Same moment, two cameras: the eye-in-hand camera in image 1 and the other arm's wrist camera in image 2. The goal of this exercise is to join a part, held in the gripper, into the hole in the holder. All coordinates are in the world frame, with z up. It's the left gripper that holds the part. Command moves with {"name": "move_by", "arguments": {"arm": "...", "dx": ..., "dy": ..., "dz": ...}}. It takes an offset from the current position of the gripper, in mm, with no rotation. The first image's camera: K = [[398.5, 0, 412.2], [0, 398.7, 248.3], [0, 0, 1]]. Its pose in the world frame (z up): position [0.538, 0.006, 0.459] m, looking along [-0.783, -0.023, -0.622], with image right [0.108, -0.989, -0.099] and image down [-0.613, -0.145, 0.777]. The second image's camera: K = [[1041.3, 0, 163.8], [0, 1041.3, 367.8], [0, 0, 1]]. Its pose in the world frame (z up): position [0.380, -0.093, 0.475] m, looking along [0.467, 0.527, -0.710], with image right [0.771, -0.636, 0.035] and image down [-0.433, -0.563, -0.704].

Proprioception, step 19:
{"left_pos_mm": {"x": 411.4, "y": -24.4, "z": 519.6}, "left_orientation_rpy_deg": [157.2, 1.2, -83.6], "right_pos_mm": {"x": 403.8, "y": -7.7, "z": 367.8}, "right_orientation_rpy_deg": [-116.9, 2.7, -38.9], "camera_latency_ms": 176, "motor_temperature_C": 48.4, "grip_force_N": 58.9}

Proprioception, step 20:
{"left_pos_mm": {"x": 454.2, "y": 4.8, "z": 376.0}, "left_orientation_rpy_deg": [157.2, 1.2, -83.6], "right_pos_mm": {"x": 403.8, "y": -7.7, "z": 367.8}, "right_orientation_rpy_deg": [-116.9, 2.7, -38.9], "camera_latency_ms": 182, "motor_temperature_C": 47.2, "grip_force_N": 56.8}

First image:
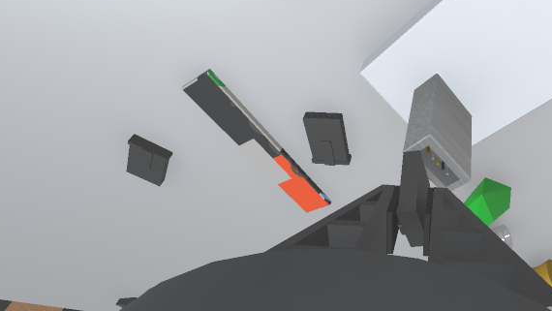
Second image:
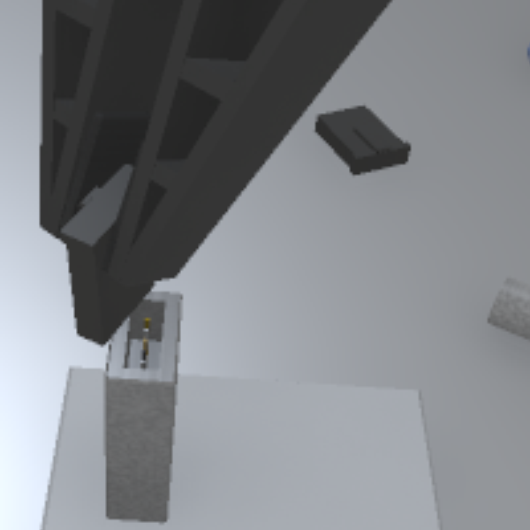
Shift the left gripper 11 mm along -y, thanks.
{"name": "move_by", "arguments": {"arm": "left", "dx": 0.0, "dy": -11.0, "dz": 0.0}}
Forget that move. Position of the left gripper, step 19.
{"x": 411.4, "y": -24.4, "z": 519.6}
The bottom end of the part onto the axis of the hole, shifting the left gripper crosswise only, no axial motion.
{"name": "move_by", "arguments": {"arm": "left", "dx": 1.0, "dy": -6.1, "dz": 0.0}}
